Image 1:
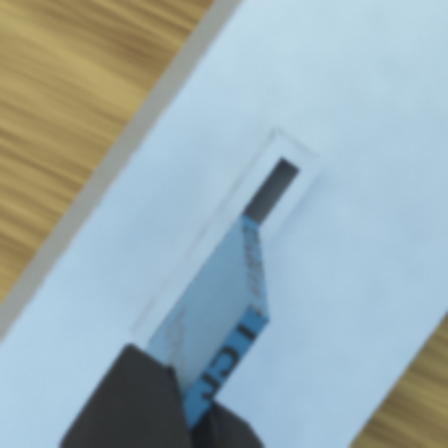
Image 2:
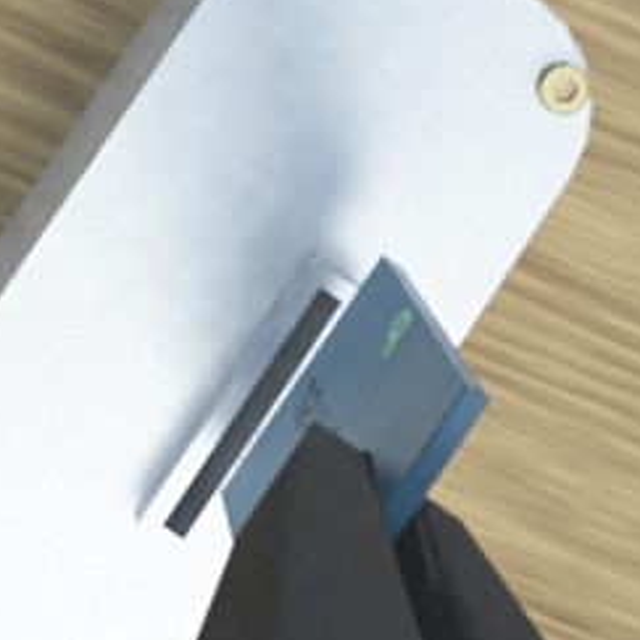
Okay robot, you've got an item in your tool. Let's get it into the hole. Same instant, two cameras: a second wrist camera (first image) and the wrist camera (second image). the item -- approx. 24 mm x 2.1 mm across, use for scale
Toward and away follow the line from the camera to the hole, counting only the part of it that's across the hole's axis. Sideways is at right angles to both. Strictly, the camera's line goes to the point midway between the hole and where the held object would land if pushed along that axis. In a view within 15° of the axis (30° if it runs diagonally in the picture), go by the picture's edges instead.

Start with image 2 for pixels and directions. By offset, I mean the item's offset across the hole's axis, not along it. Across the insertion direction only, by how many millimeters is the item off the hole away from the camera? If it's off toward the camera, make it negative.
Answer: -2.4 mm
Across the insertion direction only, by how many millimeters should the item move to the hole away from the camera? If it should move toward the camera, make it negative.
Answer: +2.4 mm
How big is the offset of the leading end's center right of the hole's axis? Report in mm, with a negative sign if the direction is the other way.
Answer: 5.7
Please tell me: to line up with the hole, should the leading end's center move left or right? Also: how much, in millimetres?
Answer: left, 5.7 mm
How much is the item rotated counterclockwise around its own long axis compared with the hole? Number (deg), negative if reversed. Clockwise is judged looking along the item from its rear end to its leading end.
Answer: 0
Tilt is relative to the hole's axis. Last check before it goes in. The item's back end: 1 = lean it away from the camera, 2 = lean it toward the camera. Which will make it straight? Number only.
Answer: 2
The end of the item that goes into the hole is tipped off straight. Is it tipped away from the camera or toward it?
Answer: toward
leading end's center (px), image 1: [181, 313]
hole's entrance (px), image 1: [224, 256]
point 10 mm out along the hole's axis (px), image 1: [225, 288]
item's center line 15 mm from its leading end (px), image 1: [179, 362]
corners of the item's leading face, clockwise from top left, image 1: [241, 212], [258, 224], [123, 414], [106, 402]
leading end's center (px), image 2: [310, 378]
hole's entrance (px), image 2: [252, 413]
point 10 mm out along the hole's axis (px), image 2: [266, 452]
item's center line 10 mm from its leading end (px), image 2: [329, 422]
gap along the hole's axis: 5.1 mm
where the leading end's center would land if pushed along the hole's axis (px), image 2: [302, 360]
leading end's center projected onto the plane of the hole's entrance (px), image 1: [182, 296]
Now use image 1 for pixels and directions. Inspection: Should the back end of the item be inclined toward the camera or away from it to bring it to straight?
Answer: The back end should be inclined 3° away from the camera.
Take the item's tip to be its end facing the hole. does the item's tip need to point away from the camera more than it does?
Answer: no
